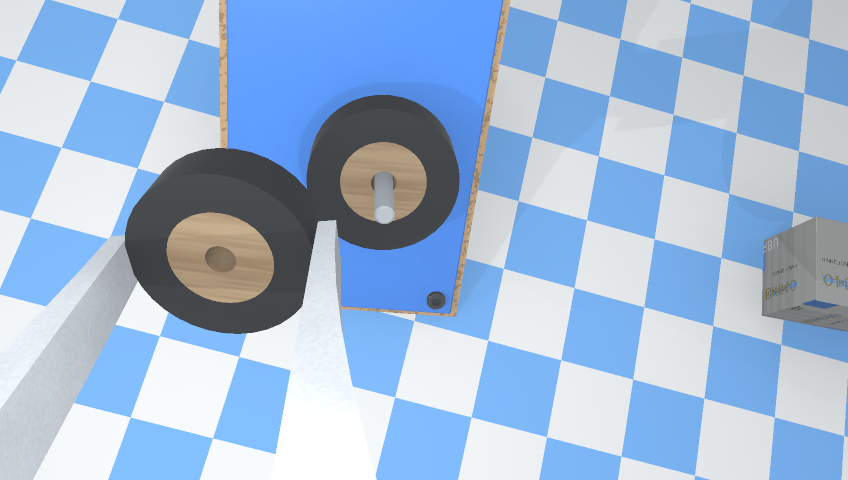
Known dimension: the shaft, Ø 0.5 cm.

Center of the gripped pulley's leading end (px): (237, 227)
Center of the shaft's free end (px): (384, 216)
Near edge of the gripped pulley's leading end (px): (245, 149)
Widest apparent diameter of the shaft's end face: 16 px
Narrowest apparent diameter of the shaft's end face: 14 px
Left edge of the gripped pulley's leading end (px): (148, 208)
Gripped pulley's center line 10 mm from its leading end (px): (225, 251)
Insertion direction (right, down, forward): [-0.06, -0.47, 0.88]
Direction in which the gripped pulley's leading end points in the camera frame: [0.05, -0.52, 0.85]
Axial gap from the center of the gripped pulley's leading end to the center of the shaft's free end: 6.0 mm
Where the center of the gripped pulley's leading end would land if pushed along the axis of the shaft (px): (241, 216)
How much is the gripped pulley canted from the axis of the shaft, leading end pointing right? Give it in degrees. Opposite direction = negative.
5
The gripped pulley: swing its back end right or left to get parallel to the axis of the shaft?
Right
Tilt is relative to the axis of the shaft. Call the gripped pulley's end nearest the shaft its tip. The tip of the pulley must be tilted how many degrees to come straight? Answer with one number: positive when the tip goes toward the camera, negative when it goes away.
-5°
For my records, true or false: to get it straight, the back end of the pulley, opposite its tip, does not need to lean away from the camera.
True
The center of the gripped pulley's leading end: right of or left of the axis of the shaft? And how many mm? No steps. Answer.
Left, 33.4 mm
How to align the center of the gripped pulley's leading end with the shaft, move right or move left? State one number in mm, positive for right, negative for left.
33.4
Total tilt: 7°
